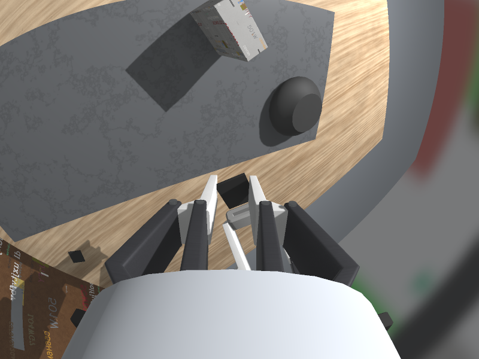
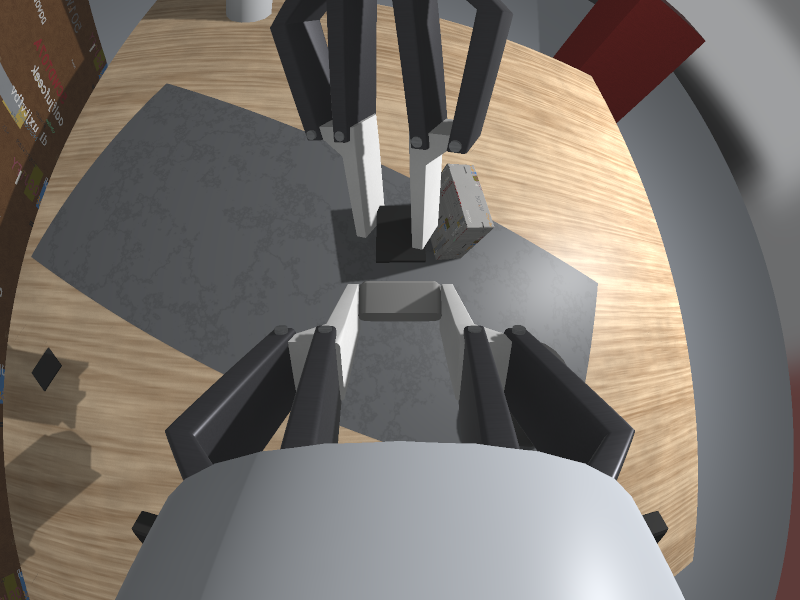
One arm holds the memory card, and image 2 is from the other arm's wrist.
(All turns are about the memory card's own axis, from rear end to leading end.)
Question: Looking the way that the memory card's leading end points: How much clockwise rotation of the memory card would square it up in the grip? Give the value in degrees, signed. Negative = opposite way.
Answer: 13

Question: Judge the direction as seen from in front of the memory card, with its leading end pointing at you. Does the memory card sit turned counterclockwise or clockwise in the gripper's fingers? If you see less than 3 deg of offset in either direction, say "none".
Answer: Clockwise

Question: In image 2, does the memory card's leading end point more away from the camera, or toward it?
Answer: Toward

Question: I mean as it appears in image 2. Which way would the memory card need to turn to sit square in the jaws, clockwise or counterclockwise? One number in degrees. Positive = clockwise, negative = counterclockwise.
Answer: -13
